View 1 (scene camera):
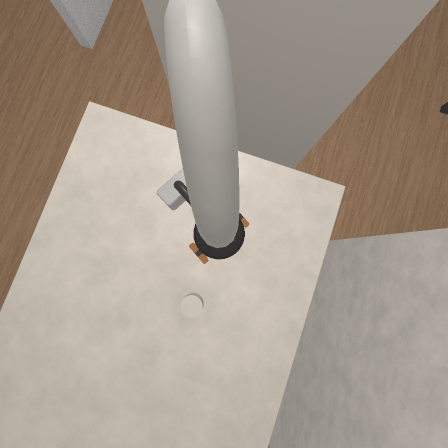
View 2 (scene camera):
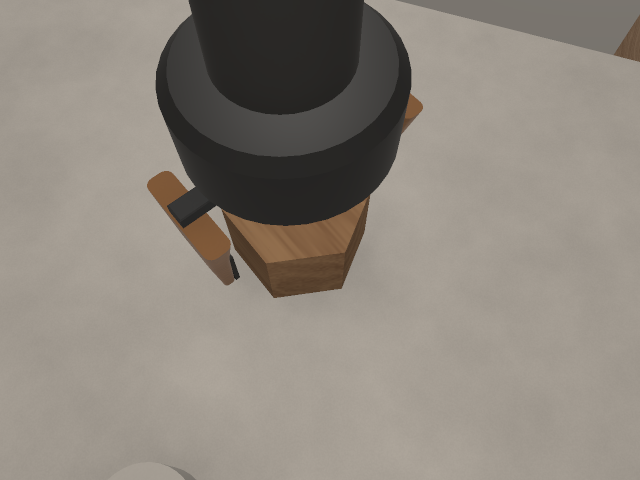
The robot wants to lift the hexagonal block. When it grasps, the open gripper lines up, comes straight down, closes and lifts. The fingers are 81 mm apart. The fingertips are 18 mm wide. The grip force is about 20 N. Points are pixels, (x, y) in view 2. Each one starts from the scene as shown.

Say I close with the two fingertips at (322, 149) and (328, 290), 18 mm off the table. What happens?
It's held firmly, and lifts cleanly.

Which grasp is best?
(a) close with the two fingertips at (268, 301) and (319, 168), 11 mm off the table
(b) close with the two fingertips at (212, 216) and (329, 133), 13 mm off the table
(a)

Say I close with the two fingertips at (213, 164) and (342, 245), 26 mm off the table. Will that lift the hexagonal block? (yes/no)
no

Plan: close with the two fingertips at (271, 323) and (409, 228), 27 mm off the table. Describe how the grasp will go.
A finger catches its edge, and pushes it aside.

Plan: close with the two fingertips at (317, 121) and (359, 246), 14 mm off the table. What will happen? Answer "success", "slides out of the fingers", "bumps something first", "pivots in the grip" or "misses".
bumps something first

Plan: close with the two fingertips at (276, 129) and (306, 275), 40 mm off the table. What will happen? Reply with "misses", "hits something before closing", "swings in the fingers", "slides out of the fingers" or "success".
success

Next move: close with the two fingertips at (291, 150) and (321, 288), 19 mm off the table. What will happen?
It's held firmly, and lifts cleanly.

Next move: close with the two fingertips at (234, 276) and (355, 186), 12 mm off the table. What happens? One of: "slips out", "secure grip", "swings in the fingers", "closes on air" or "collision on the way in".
secure grip

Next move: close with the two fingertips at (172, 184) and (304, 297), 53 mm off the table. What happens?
The fingers miss it, and close on air.
